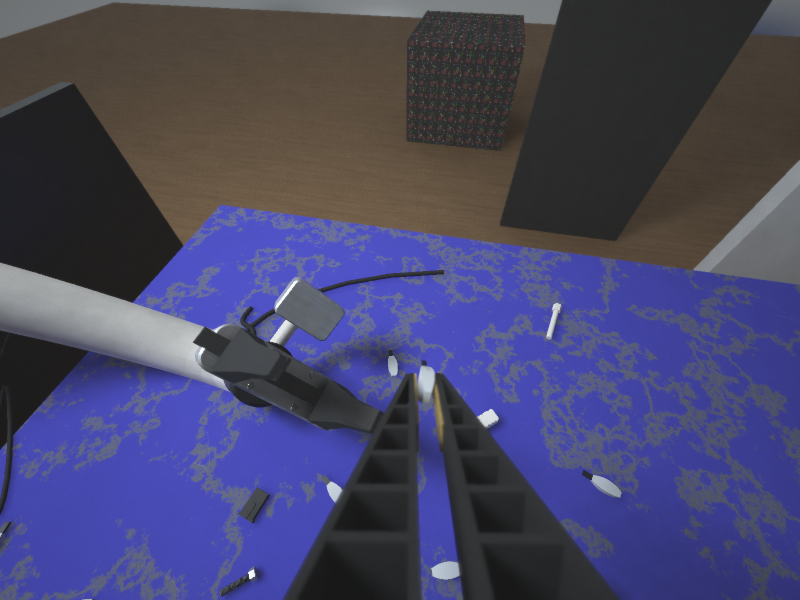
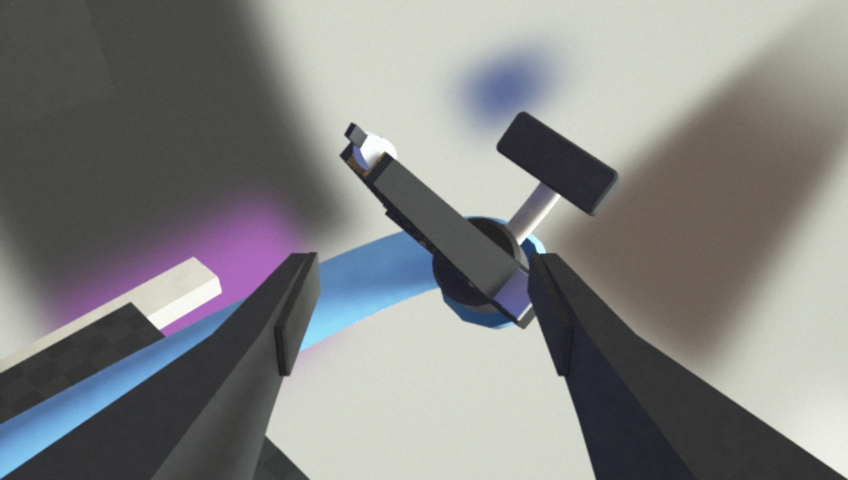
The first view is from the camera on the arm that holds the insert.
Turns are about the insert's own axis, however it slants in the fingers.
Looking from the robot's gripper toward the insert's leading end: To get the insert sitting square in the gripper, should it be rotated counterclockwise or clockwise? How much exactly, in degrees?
Counterclockwise, 10°

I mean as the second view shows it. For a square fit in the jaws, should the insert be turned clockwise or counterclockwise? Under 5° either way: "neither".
Clockwise

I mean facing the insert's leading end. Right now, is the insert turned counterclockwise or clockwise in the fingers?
Counterclockwise
